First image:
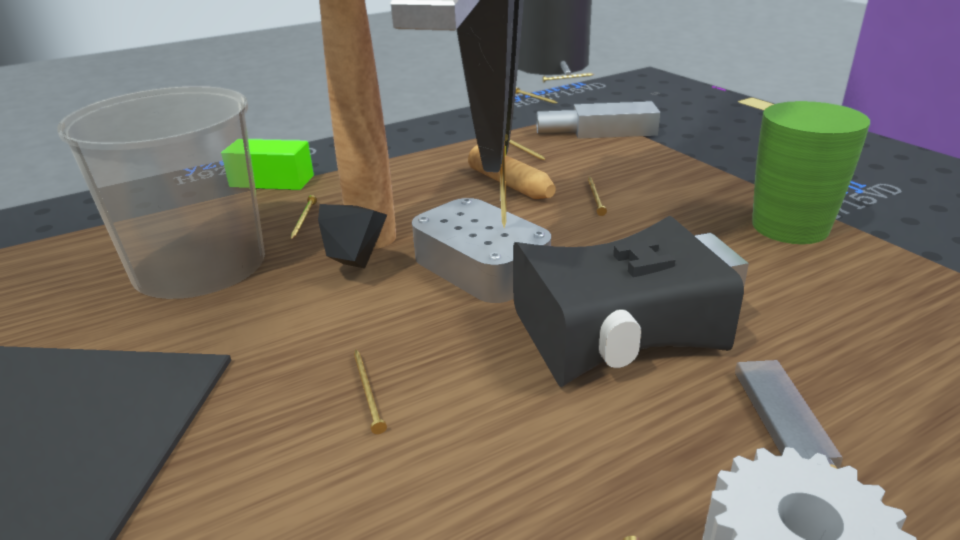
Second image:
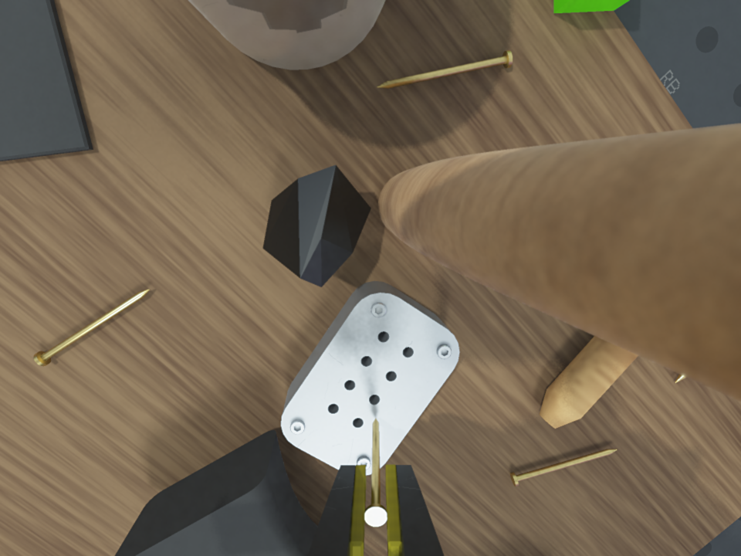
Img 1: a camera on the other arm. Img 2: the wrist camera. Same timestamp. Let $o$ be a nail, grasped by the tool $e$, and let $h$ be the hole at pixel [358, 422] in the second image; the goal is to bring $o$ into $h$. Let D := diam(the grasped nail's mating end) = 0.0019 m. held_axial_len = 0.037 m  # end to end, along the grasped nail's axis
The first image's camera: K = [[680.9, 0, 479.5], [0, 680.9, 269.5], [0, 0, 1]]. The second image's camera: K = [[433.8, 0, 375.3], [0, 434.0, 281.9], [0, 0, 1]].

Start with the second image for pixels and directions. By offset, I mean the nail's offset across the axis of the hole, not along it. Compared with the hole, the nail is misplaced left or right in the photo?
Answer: Right
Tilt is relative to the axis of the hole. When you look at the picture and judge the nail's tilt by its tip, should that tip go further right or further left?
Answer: The tip should go further left.
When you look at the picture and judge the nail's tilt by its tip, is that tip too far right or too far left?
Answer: The tip is too far right.
